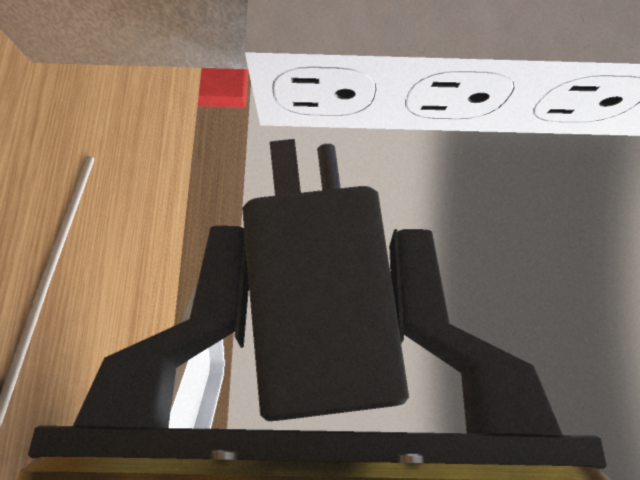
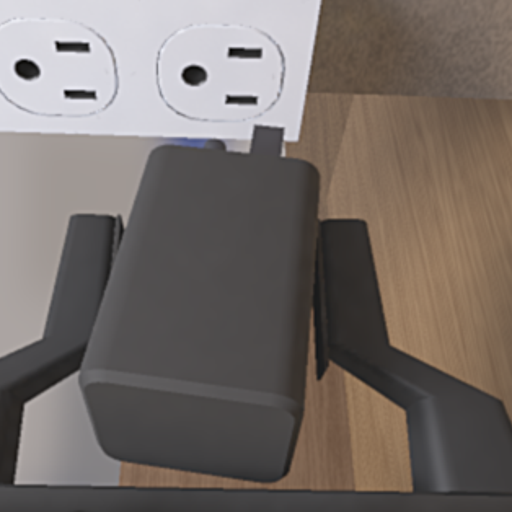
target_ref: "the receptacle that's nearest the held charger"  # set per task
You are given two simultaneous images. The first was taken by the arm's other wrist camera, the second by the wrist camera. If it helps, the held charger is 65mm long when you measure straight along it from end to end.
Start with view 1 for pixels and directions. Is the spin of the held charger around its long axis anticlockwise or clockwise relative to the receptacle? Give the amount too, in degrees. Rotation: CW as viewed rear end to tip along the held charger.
1 degree anticlockwise

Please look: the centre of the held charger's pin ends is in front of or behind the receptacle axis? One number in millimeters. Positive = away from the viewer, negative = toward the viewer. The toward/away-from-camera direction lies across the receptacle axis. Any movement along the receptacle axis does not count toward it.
-4.5

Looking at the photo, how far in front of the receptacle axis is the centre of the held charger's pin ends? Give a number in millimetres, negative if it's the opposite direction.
4.5

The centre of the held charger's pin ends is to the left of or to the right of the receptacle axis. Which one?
Left

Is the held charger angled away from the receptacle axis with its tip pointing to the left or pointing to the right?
Left

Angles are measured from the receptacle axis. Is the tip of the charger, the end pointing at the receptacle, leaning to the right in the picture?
No

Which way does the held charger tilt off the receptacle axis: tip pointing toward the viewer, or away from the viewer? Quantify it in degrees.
0 degrees

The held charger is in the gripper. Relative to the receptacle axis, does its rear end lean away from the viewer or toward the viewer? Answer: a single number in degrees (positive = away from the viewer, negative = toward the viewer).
0
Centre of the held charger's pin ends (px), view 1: [303, 148]
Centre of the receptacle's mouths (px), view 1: [324, 93]
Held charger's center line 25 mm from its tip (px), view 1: [314, 241]
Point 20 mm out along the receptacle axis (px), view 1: [322, 161]
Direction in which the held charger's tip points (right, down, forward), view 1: [-0.12, -0.97, 0.22]
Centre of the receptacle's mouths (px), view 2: [220, 76]
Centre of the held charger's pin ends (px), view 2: [243, 148]
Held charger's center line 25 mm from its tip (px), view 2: [226, 237]
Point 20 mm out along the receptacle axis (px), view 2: [219, 135]
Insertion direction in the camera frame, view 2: [0.01, -0.76, 0.65]
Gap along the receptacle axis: 18.6 mm
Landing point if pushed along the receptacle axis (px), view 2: [242, 93]
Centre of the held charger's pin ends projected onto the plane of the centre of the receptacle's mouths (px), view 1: [305, 84]
